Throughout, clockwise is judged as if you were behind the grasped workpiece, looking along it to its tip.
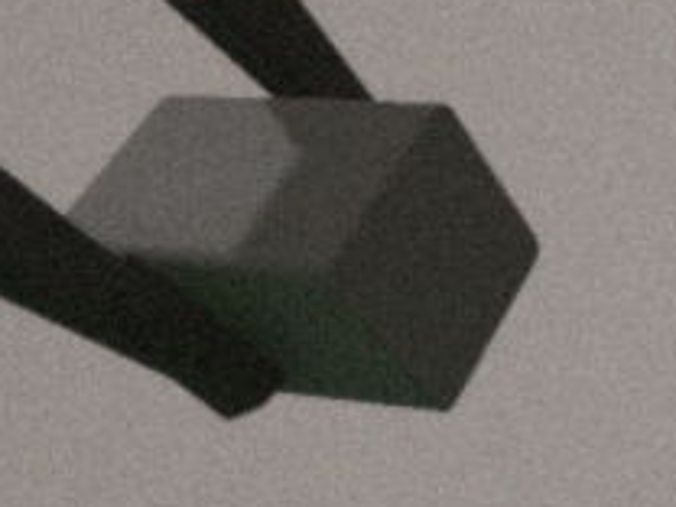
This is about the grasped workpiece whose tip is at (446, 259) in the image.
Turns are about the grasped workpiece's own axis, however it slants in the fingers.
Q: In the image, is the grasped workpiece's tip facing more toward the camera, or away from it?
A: Toward
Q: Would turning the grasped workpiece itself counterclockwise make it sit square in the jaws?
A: Yes
